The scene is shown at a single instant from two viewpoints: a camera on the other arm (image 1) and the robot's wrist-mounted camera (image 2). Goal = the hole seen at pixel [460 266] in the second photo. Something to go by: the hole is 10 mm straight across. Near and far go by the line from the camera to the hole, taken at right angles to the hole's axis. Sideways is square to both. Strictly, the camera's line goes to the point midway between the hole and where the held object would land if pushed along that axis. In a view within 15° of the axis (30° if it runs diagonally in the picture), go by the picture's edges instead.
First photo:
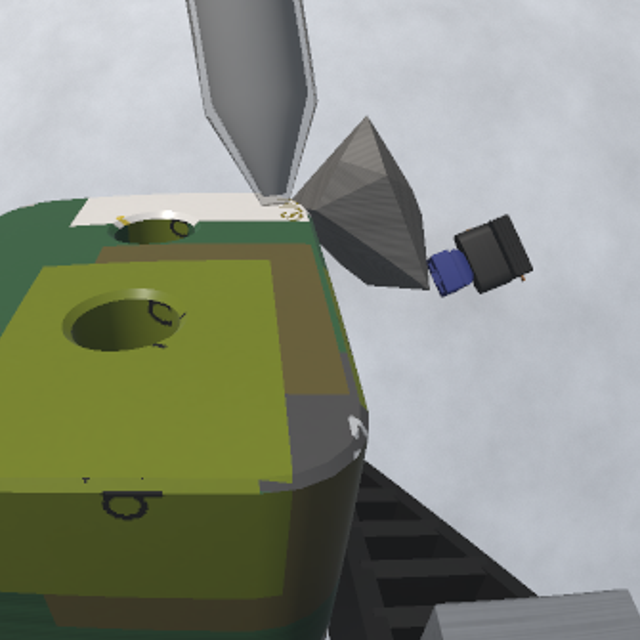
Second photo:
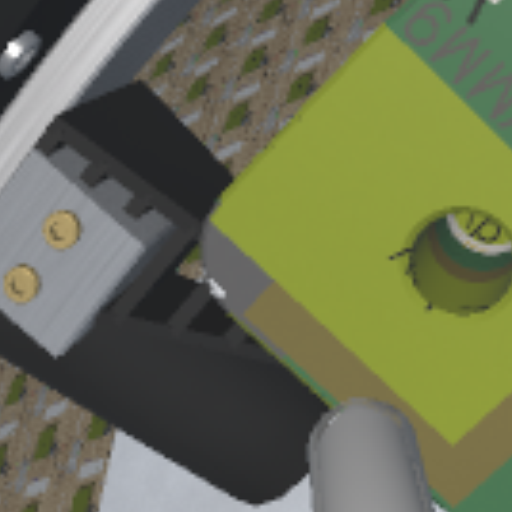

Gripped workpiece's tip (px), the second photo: [355, 408]
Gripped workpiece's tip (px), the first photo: [275, 204]
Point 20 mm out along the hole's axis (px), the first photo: [102, 95]

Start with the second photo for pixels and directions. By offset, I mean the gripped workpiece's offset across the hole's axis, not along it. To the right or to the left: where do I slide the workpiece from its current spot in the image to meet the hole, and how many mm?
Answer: To the right, 2.1 mm

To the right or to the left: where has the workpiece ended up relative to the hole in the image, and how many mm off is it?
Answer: To the left, 2.1 mm
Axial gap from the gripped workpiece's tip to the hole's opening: 10.0 mm
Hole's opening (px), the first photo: [124, 317]

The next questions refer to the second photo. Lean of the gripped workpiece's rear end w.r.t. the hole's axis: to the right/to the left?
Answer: Right

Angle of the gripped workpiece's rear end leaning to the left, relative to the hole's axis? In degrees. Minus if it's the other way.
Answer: -15.2

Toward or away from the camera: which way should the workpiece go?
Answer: Toward the camera

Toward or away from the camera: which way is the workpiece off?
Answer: Away from the camera
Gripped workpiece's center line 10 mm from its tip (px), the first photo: [258, 88]
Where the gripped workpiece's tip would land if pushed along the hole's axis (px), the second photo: [377, 371]
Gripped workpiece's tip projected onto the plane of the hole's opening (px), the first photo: [271, 306]
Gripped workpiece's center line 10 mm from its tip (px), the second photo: [364, 458]

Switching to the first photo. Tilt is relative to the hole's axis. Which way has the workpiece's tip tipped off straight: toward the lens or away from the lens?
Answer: Toward the lens, by 14.0°.

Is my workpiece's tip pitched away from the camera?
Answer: No.
